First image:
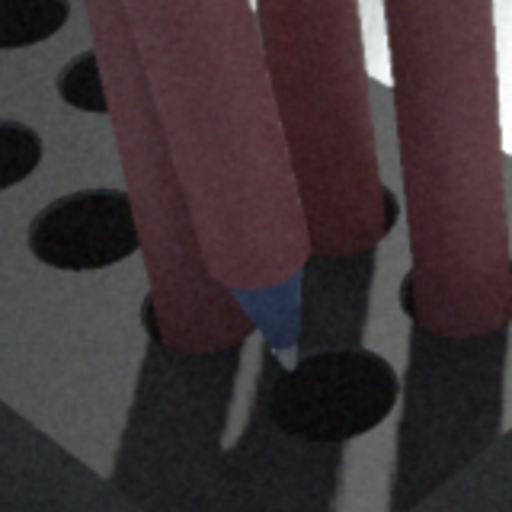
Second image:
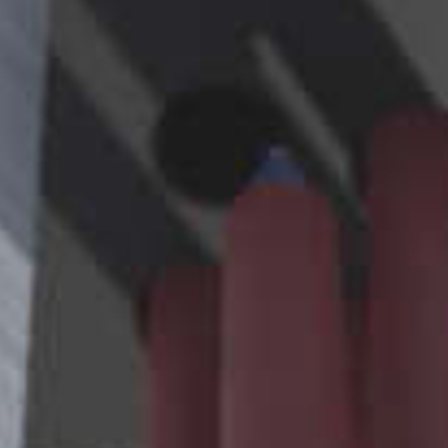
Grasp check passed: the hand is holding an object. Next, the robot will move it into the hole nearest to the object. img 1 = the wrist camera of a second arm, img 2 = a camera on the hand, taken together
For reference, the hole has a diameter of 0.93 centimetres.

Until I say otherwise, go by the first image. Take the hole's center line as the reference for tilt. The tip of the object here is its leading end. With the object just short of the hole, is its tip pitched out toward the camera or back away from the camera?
Back away from the camera

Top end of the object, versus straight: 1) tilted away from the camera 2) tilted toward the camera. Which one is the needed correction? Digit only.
1

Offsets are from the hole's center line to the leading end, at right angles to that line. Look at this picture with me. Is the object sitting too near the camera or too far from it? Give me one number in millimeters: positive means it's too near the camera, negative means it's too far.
-3.2 mm

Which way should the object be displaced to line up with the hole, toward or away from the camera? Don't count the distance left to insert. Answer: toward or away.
toward

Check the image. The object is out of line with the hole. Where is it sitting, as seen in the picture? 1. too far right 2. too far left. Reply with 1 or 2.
2

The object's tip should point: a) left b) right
a
